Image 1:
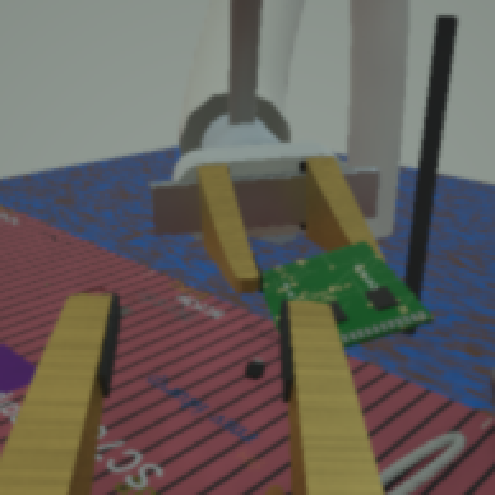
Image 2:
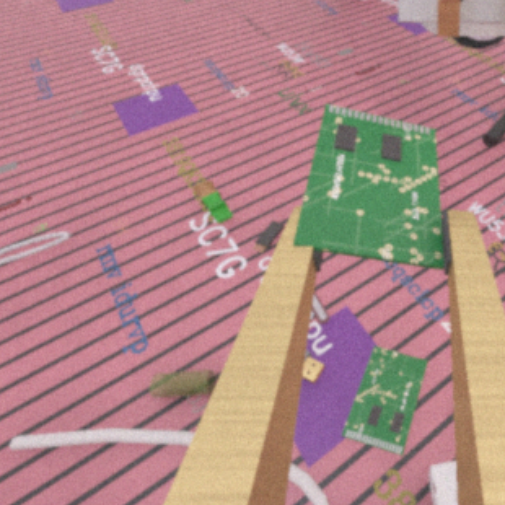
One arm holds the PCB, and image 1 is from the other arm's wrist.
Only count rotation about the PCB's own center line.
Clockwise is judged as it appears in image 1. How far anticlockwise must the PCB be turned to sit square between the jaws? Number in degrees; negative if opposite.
-12.5
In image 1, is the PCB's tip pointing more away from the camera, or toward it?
Toward
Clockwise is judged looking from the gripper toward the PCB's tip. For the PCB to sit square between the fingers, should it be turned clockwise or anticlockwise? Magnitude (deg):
Anticlockwise, 12.5°
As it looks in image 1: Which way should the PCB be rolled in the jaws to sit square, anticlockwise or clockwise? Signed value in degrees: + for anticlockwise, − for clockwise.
-12.5
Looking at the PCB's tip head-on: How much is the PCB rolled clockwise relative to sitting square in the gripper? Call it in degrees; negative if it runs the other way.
-12.5
